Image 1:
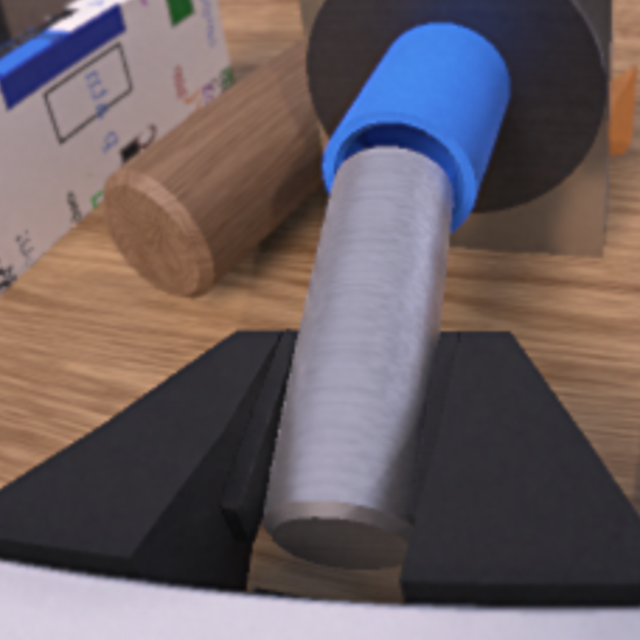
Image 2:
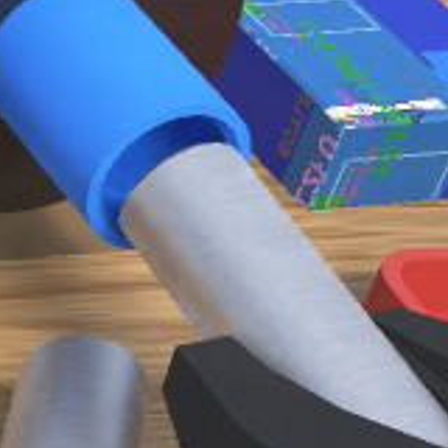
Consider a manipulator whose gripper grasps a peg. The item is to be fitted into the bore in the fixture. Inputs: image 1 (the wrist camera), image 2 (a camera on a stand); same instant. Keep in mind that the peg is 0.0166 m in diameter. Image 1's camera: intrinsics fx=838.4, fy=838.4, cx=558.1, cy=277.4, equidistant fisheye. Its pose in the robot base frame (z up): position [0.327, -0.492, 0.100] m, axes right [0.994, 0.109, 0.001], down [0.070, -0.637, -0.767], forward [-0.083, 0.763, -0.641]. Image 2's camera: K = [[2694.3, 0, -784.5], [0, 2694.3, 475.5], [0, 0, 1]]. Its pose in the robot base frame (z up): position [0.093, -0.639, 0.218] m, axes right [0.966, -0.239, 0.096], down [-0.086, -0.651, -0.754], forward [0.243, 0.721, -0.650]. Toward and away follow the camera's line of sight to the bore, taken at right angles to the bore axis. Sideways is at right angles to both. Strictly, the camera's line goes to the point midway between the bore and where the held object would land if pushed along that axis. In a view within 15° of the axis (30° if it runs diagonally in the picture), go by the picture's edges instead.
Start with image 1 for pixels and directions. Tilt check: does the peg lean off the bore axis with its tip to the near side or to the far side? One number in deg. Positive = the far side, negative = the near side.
-6

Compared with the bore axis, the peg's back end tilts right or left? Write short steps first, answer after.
Tip at [394, 187]
50 mm back along its center line: [342, 531]
If it were straight, that would be at [264, 482]
The difference has a component of 93.4 px right
At about 10.12 px/mm, that's 93.4 / 10.12 = 9.2 mm
Its back end leans asin(9.2 / 50) = 11° that way, so its tip points left
Answer: Right

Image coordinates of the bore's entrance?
[398, 180]

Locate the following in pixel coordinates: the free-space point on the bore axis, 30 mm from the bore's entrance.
[330, 328]

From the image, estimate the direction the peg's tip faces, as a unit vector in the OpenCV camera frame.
[-0.01, -0.76, 0.65]

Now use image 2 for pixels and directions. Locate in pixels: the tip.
[174, 185]

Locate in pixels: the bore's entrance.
[168, 178]

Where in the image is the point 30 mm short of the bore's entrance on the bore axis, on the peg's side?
[294, 323]

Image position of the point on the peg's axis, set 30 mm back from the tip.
[309, 360]

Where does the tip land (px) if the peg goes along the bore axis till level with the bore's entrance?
[168, 177]

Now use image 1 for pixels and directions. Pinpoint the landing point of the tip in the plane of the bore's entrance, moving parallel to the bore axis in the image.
[397, 180]
